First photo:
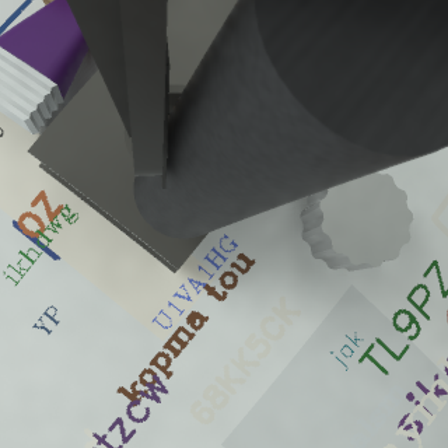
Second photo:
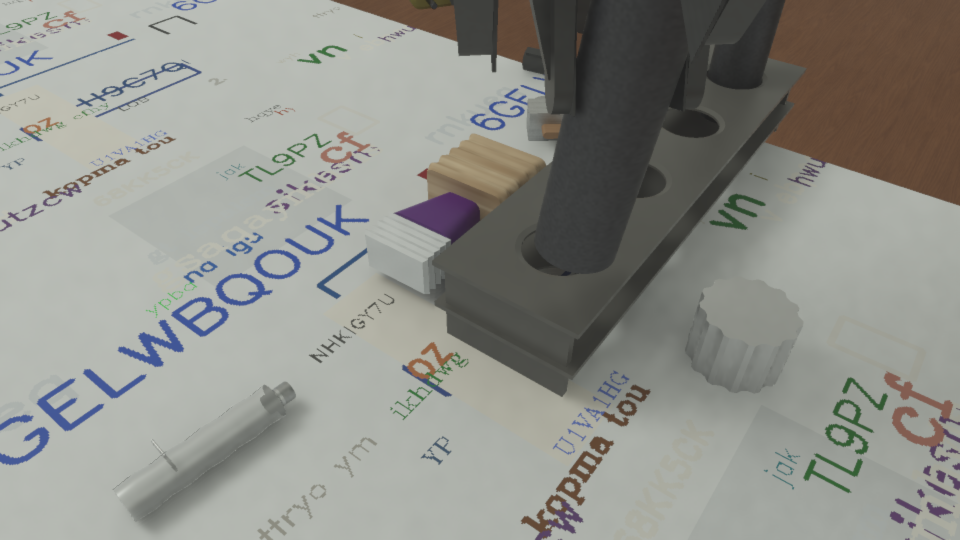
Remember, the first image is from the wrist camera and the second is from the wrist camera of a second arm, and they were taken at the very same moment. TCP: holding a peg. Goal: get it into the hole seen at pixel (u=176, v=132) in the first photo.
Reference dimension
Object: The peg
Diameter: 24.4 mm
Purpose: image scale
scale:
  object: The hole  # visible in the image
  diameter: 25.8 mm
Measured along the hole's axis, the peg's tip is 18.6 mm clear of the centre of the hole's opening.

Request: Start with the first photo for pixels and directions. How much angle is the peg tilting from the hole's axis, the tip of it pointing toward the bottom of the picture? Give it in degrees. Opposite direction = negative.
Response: -2.0

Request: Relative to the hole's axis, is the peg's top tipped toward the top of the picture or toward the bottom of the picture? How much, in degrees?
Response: 2.0 deg down

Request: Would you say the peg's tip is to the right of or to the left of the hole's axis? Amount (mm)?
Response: 0 mm

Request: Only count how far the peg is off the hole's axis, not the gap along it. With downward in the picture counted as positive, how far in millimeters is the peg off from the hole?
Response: +21 mm

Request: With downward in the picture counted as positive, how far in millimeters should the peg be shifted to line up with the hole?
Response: -21 mm

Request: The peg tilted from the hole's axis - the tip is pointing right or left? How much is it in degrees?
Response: 6.7 deg left

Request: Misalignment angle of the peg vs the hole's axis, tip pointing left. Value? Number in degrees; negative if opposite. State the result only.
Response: 6.7
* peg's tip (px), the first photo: [182, 190]
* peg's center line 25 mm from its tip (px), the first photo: [205, 171]
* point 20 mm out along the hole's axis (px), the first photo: [181, 109]
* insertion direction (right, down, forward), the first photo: [-0.01, -0.08, 1.00]
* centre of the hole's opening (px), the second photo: [559, 247]
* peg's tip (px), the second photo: [575, 244]
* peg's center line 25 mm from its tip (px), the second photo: [595, 175]
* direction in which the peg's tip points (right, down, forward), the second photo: [-0.12, 0.72, 0.68]
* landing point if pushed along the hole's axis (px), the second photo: [569, 290]
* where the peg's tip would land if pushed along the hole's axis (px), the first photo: [178, 203]
